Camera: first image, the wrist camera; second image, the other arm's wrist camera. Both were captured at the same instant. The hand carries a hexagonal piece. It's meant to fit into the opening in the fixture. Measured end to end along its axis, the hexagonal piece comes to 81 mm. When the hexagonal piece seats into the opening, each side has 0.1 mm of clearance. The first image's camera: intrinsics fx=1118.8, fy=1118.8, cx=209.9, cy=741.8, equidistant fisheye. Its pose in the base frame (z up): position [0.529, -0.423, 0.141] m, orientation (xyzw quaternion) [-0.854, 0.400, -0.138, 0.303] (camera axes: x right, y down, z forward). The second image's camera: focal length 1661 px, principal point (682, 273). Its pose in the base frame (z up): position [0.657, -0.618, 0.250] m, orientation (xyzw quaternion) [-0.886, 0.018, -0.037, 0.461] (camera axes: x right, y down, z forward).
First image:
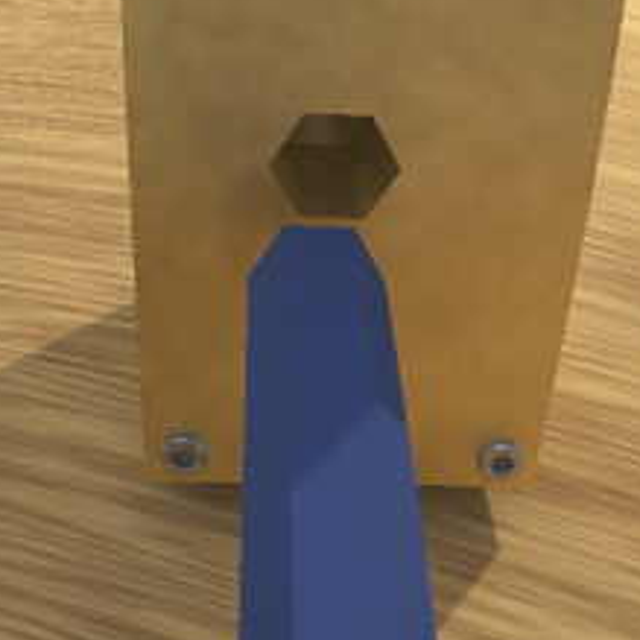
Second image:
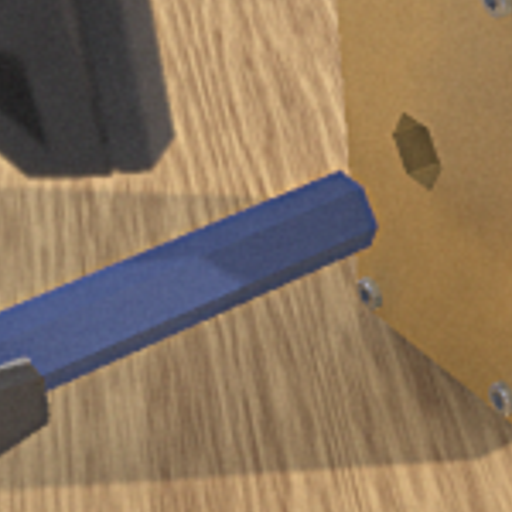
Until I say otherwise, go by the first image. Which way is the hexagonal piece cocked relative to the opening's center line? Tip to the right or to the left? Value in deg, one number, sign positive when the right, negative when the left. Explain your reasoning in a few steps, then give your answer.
Tip at (316, 277)
50 mm back along its center line: (336, 605)
If it were straight, that would be at (356, 582)
The difference has a component of 23.3 px to the left
At about 12.96 px/mm, that's 23.3 / 12.96 = 1.8 mm
Its back end leans asin(1.8 / 50) = 2° that way, so its tip points to the right
Answer: 2
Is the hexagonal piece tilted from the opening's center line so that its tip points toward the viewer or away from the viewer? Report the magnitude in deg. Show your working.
Tip at (316, 277)
50 mm back along its center line: (336, 605)
If it were straight, that would be at (356, 582)
The difference has a component of 20.8 px away from the viewer
At about 9.39 px/mm, that's 20.8 / 9.39 = 2.2 mm
Its back end leans asin(2.2 / 50) = 3° that way, so its tip points toward the viewer
Answer: toward, 3 degrees
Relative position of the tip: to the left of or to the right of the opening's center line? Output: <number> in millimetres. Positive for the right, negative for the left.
-4.3
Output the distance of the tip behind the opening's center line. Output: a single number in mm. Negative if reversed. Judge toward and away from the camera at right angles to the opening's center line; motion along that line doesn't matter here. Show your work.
The first image: tip at (316, 277), opening at (335, 167)
The second image: tip at (355, 208), opening at (417, 151)
Let g be the gap along the axis, d the offset away from the first image's camera, and s the offset to the right in the first image
s ≈ -4.3 mm
In the first image it looks 11.8 mm out along the axis: 0.38 g + 0.93 d + 0.04 s = 11.8
In the second image it looks 14.2 mm out along the axis: 0.88 g + 0.2 d - 0.44 s = 14.2
Solving: g = 12.2 mm, d = 7.9 mm
Answer: 7.9
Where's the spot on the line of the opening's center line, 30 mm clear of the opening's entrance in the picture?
(360, 283)
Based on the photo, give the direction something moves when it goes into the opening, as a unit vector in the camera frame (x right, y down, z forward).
[0.01, -0.78, 0.63]
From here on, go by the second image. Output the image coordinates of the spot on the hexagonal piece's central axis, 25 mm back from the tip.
(233, 261)
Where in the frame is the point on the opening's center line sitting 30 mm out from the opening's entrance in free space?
(274, 207)
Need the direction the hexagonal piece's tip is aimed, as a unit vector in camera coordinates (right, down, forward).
[0.75, -0.39, 0.54]
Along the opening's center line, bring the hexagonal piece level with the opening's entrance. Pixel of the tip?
(410, 186)
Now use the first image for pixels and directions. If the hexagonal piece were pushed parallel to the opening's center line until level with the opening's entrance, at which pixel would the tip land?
(309, 231)
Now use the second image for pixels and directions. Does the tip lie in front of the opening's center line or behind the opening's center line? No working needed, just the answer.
behind
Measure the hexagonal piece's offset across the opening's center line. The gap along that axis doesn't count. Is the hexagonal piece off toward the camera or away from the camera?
away from the camera
